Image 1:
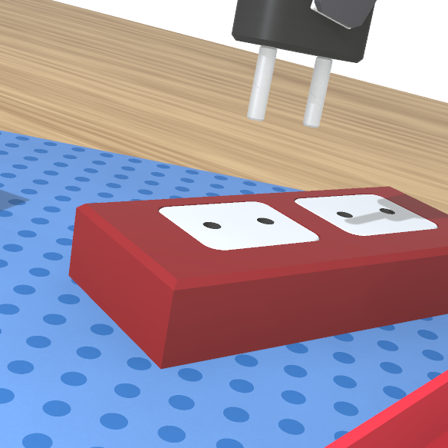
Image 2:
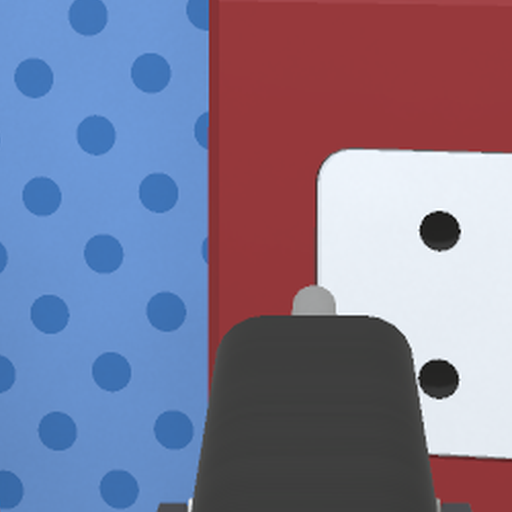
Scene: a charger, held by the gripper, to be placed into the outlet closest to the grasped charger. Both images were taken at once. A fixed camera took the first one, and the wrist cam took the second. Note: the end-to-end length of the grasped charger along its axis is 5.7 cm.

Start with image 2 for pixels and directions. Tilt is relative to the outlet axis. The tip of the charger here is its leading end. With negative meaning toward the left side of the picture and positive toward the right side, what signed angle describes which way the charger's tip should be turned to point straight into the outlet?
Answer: +7°
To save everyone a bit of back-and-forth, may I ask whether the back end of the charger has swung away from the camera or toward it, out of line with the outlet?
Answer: Away
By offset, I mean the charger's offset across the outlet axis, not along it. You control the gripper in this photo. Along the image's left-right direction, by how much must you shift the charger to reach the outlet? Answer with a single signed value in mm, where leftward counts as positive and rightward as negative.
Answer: -12.5 mm
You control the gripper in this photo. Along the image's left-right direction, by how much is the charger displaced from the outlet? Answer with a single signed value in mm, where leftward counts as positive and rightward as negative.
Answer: +12.5 mm
